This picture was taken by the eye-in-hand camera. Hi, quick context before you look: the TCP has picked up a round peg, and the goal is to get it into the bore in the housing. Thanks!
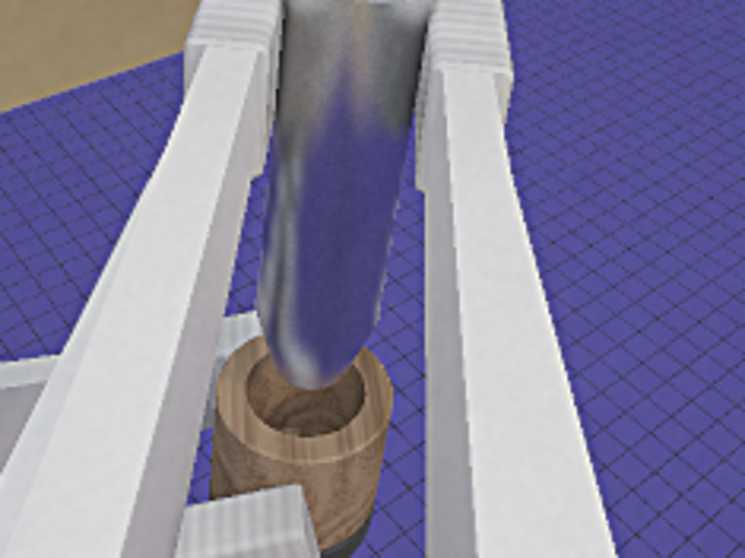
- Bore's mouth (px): [306, 388]
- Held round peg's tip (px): [310, 360]
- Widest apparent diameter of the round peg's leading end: 76 px
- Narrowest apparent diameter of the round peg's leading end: 57 px
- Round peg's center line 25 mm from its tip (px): [329, 215]
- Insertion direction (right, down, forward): [-0.14, 0.87, 0.48]
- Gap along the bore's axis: 10.5 mm
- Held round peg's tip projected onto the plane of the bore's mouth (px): [303, 414]
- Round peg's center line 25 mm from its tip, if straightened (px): [329, 215]

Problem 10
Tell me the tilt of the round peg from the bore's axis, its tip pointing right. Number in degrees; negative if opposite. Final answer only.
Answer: -0.3

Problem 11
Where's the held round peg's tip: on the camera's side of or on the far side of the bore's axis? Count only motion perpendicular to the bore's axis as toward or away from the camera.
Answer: Camera's side

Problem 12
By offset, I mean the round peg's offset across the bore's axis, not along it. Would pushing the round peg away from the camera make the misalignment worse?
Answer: No
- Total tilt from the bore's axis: 0.3°
